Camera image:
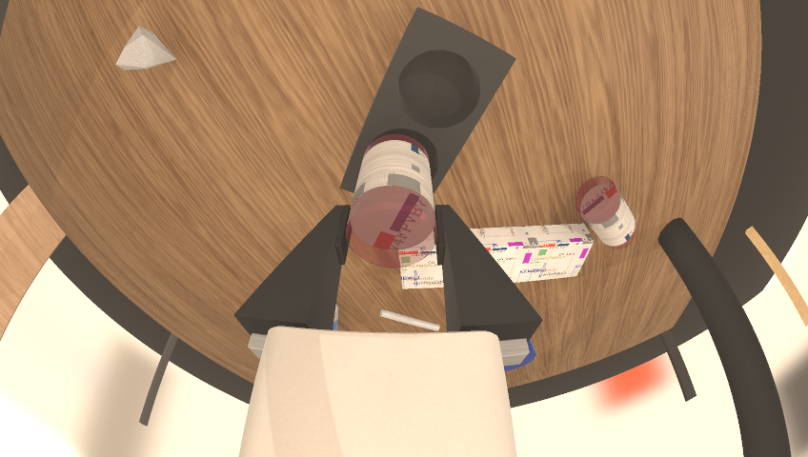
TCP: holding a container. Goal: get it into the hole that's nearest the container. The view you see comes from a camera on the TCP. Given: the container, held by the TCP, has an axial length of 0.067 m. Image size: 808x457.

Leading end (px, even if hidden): [396, 162]
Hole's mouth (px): [401, 162]
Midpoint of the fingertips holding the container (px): [392, 214]
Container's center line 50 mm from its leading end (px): [392, 216]
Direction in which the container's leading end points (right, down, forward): [0.00, -0.66, 0.75]
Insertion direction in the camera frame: [0.00, -0.64, 0.77]
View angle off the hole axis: 29°
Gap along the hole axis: 1 mm
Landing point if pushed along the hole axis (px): [396, 161]
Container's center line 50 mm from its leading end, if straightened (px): [392, 214]
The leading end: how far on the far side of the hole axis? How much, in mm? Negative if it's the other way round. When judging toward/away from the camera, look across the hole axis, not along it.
-1
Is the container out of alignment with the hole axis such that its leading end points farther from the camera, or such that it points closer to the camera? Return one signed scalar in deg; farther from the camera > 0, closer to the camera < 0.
-1
